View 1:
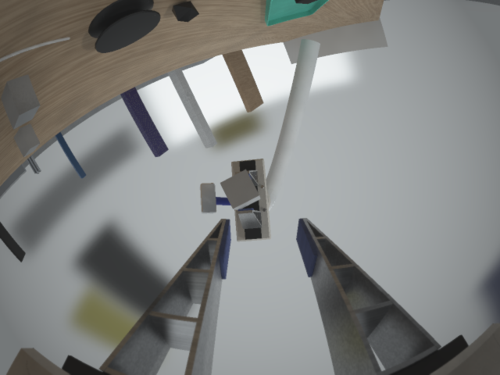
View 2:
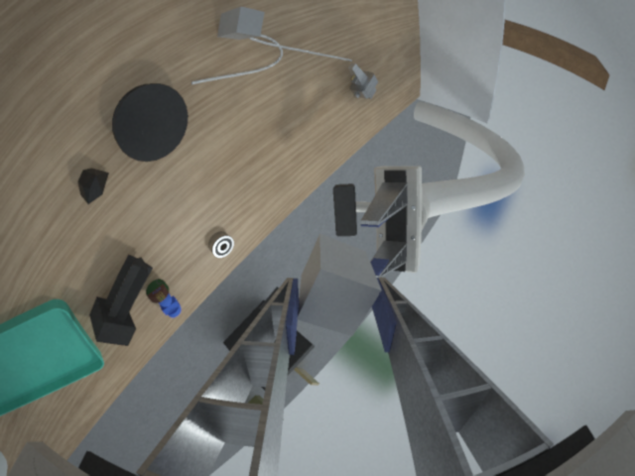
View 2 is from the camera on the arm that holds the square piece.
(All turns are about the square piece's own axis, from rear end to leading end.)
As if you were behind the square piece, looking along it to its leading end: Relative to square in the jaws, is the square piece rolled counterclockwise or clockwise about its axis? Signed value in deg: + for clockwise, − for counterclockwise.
22
